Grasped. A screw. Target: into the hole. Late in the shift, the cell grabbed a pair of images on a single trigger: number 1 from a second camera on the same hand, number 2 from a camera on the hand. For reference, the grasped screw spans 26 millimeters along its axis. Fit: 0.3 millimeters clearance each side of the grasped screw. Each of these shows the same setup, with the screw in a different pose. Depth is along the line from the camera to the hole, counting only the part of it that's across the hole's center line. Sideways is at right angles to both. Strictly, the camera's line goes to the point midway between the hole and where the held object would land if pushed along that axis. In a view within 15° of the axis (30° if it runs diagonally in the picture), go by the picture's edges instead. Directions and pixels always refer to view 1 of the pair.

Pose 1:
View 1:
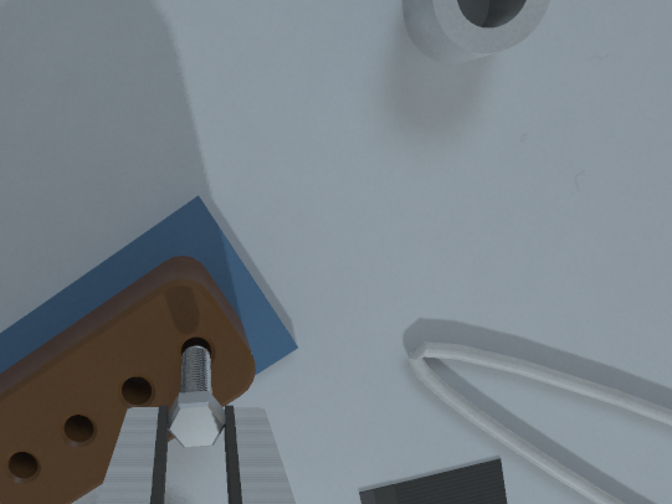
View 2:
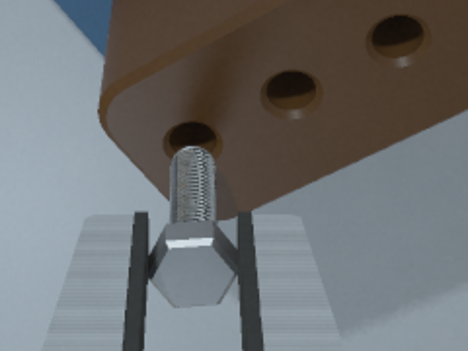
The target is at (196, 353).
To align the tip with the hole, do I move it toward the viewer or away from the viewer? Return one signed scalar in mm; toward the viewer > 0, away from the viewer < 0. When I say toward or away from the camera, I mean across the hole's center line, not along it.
-0.1
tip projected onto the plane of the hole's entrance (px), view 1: (195, 352)

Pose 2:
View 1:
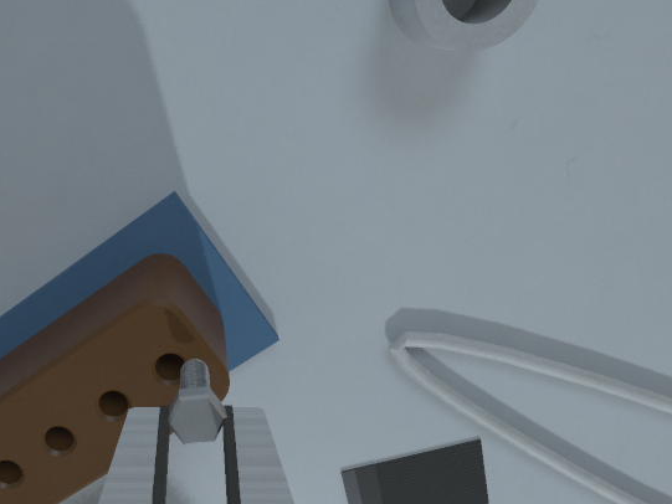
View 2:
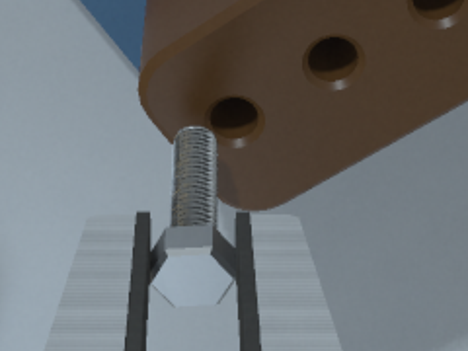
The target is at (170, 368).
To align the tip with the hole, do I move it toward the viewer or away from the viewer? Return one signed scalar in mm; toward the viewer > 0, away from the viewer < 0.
-1.2
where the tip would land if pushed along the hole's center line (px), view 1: (194, 364)

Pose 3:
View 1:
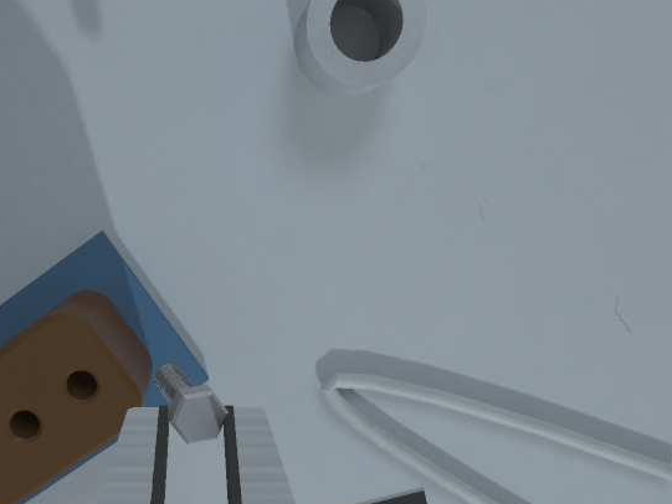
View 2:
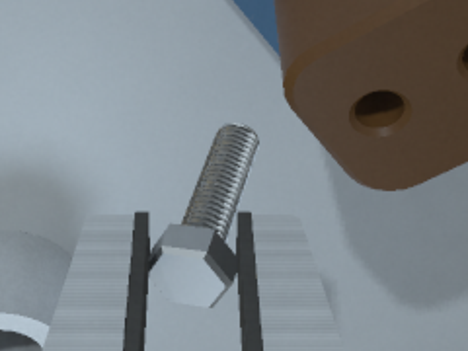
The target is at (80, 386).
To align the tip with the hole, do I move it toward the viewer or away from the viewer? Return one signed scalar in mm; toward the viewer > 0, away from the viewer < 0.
-9.4
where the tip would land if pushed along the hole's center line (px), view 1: (168, 374)

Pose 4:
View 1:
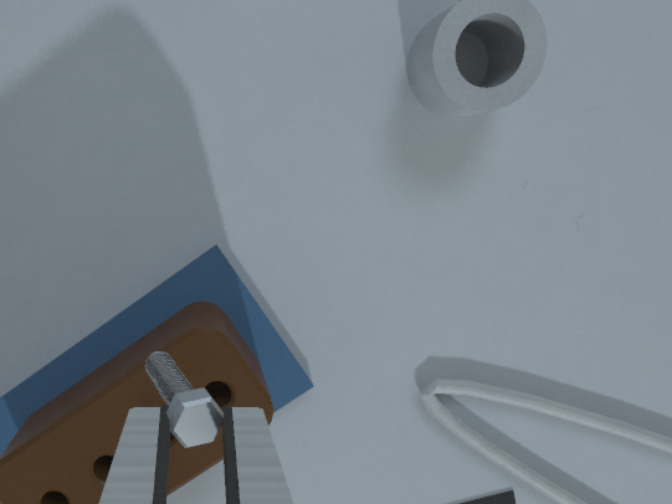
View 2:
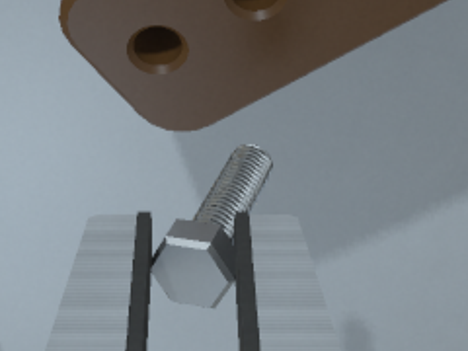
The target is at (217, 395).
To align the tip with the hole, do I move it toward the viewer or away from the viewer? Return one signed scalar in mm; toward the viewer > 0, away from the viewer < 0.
-9.9
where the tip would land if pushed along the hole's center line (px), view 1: (160, 351)

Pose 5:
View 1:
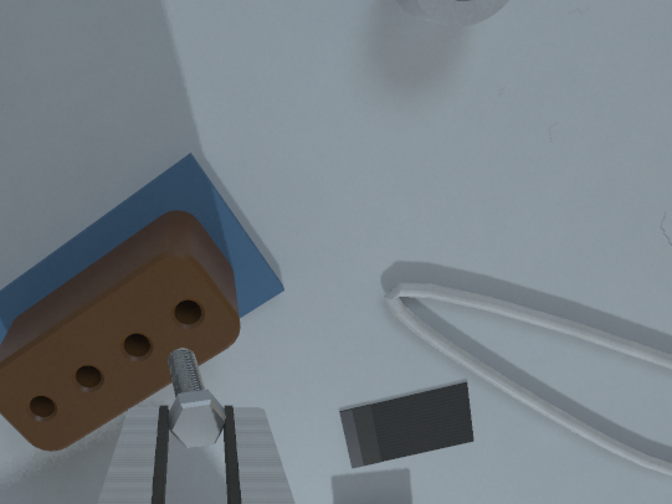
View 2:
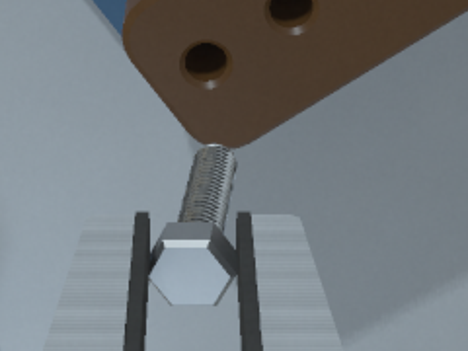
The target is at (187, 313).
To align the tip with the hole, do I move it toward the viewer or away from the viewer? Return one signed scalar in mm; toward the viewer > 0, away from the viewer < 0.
-1.8
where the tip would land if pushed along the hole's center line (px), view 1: (183, 306)
